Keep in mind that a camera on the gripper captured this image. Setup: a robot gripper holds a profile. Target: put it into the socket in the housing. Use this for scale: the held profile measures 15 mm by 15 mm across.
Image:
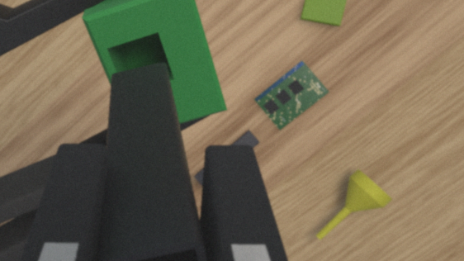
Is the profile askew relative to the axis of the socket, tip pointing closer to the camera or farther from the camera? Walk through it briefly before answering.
If it were straight, the profile would be seen about 27° from end-on
It's seen about 25° from end-on
Its rear end leans 27 - 25 = 2° closer to the camera, so its tip points farther from the camera
Answer: Farther

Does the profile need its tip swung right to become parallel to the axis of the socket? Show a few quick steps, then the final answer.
Tip at [144, 92]
50 mm back along its center line: [154, 213]
If it were straight, that would be at [140, 220]
The difference has a component of 13.0 px right
At about 5.67 px/mm, that's 13.0 / 5.67 = 2.3 mm
Its rear end leans asin(2.3 / 50) = 3° that way, so its tip points left
Answer: Yes

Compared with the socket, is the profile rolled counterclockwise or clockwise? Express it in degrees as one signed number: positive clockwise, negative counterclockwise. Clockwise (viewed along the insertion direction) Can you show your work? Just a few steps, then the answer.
Across its tip, its midline runs from [117, 98] to [171, 86]
Matched to the socket, that would run from [118, 101] to [170, 84]
So it's rolled about 6° clockwise
Answer: +6

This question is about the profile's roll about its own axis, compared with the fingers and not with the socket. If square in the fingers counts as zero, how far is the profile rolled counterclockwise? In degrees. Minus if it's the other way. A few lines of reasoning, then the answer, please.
Across its tip, its midline runs from [117, 98] to [171, 86]
Square in the fingers, that would run from [116, 93] to [172, 92]
So it's rolled about 13° counterclockwise
Answer: +13

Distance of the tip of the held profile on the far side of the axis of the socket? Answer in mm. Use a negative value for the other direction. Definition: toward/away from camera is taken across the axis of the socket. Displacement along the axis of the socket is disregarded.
+3.1

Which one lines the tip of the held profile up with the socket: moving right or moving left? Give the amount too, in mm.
Left, 1.2 mm
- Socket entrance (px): [141, 64]
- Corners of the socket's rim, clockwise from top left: [106, 48], [158, 32], [174, 79], [125, 94]
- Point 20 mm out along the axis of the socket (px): [139, 95]

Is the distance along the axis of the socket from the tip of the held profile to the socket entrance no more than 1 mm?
No
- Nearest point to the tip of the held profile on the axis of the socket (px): [140, 82]
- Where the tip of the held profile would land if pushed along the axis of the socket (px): [145, 74]
